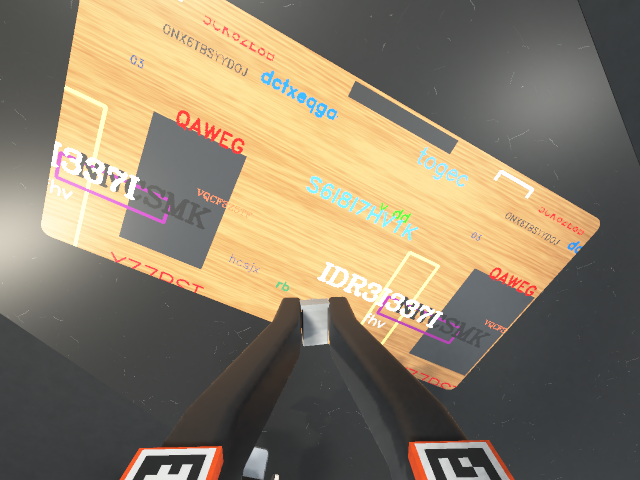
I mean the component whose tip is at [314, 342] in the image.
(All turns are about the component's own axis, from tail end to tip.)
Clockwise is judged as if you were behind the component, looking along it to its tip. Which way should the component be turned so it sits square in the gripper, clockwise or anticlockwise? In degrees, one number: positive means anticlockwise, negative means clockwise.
-8.9
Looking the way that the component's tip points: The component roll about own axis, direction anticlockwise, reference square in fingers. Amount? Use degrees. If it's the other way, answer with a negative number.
8.9
